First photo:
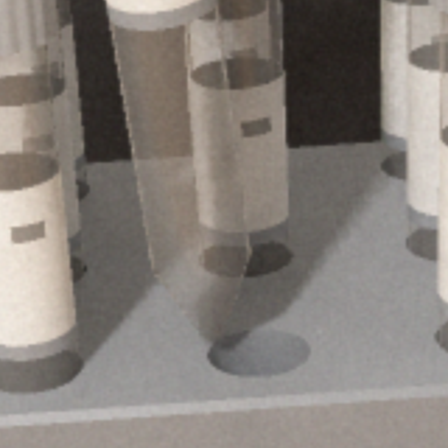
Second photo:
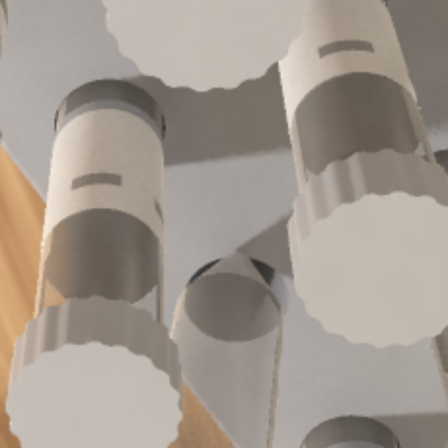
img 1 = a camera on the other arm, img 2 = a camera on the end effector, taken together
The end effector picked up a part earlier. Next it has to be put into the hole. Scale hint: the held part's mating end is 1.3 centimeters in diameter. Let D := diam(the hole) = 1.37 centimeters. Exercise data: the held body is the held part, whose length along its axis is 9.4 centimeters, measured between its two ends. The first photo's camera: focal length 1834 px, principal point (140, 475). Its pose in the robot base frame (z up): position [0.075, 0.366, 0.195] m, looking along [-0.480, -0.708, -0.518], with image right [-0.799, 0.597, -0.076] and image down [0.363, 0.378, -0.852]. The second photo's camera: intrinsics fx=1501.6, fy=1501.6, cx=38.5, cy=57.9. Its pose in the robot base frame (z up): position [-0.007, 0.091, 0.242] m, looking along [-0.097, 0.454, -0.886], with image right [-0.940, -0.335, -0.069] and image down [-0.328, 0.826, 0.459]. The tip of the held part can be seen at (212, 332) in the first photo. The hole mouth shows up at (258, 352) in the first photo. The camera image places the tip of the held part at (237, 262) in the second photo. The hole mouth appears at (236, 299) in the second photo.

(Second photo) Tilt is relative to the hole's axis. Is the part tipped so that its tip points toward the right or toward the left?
Its tip points toward the right.
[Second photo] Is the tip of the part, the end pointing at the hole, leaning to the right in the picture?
Yes
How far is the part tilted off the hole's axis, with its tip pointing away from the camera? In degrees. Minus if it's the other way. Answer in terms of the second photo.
1
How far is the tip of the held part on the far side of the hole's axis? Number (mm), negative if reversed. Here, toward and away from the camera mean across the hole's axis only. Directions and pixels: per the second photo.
-7
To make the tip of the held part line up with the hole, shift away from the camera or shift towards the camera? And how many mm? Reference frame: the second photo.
7 mm away
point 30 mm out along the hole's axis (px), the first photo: (248, 138)
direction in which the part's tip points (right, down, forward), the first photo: [0.15, 0.79, 0.60]
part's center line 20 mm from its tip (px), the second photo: (223, 360)
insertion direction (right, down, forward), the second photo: [0.07, -0.46, 0.89]
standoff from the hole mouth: 2 mm
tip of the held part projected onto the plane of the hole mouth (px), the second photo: (236, 255)
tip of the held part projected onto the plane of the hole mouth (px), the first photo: (212, 343)
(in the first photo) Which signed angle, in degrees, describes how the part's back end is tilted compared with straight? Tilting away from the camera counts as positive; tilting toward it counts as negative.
-6°
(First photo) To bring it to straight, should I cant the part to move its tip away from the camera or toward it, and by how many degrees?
Tip toward the camera, 6°
